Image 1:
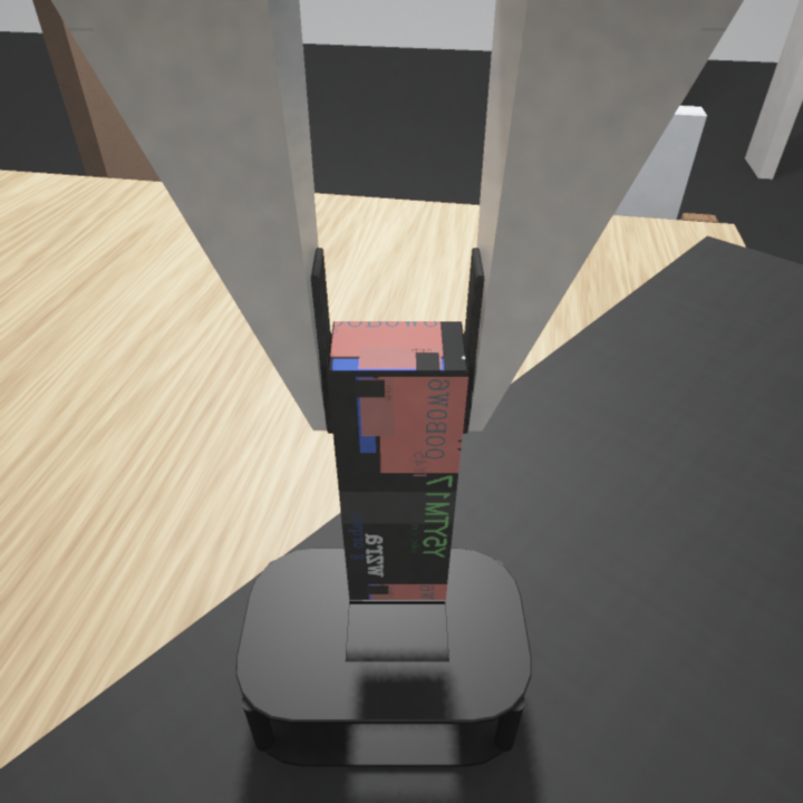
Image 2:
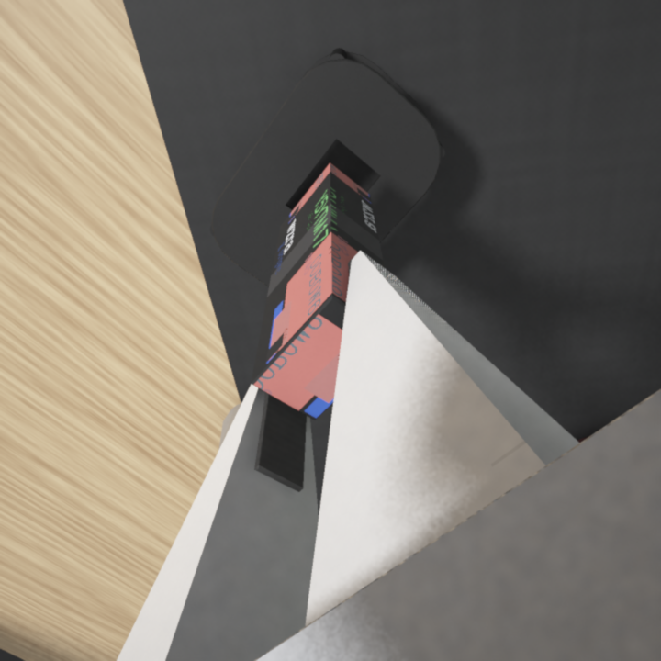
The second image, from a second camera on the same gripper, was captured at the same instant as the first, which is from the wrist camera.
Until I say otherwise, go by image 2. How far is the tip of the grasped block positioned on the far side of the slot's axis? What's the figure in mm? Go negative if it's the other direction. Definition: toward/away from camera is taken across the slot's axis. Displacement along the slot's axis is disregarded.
-0.8
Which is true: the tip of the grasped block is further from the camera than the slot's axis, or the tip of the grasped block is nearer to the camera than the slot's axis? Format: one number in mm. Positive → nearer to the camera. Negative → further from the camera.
0.8
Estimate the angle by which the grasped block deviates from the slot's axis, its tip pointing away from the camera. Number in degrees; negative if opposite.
-2
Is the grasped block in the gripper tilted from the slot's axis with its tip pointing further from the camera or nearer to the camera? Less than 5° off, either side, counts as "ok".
ok
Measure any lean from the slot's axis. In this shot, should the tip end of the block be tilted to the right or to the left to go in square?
It should be tilted to the right.
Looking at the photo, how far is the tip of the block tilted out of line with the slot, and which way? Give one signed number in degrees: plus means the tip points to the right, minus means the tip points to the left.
-3°
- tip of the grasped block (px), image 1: (397, 574)
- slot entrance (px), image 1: (397, 630)
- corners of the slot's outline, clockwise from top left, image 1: (349, 600), (445, 600), (449, 662), (345, 662)
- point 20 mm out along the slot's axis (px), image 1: (397, 583)
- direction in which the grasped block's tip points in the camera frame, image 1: [0.00, 0.73, 0.69]
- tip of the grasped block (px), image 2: (324, 210)
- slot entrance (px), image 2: (332, 190)
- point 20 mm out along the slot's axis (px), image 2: (329, 212)
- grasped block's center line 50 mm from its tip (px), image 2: (323, 307)
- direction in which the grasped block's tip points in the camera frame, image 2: [0.00, -0.57, 0.82]
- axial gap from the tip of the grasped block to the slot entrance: 21.2 mm
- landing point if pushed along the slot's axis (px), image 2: (328, 187)
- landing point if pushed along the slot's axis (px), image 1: (397, 624)
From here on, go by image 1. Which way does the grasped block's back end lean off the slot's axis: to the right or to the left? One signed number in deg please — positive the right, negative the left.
0
